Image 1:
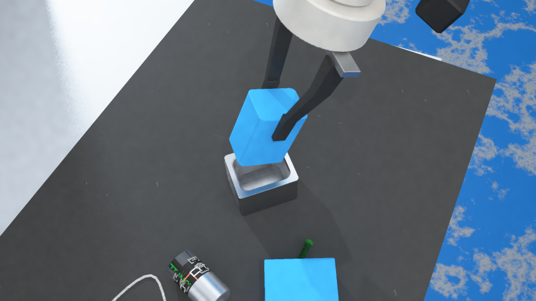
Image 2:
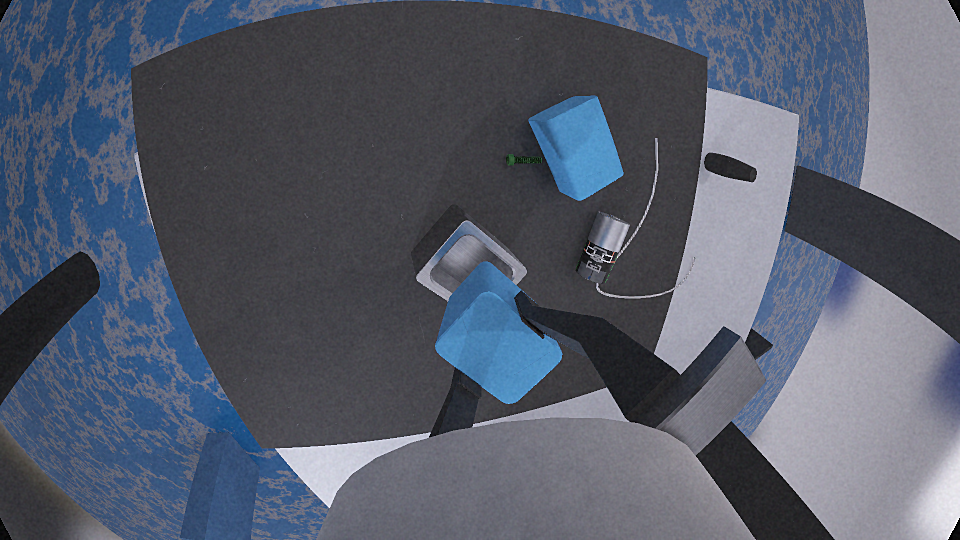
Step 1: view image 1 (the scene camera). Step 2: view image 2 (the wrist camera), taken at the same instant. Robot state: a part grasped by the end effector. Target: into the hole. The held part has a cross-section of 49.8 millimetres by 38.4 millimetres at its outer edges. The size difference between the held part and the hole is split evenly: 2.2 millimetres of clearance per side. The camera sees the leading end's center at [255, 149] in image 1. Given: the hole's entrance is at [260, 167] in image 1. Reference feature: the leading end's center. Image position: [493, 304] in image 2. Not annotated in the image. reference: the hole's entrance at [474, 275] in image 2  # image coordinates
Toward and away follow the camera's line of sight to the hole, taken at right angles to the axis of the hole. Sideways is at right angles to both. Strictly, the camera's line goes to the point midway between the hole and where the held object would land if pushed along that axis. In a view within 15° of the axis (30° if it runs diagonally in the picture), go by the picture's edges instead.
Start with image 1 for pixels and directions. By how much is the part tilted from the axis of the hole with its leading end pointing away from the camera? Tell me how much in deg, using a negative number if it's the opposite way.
-6
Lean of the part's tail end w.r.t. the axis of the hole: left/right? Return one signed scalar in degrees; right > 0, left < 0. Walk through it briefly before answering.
Leading end at [255, 149]
50 mm back along its center line: [271, 117]
If it were straight, that would be at [253, 120]
The difference has a component of 18.4 px right
At about 1.07 px/mm, that's 18.4 / 1.07 = 17.2 mm
Its tail end leans asin(17.2 / 50) = 20° that way, so its leading end points left
Final answer: 20
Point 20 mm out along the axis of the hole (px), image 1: [260, 157]
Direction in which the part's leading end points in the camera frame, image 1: [-0.31, 0.60, 0.74]
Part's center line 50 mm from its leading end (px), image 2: [497, 336]
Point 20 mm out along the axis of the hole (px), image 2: [481, 288]
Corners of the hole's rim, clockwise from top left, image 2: [466, 231], [517, 273], [480, 312], [427, 277]
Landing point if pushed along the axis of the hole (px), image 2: [477, 277]
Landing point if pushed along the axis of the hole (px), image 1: [257, 168]
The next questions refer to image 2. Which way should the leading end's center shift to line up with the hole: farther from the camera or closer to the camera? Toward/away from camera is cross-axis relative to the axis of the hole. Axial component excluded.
Closer
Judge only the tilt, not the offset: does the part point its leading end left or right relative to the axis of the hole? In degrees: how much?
Right, 7°
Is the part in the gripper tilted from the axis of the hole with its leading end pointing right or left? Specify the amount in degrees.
Right, 7°
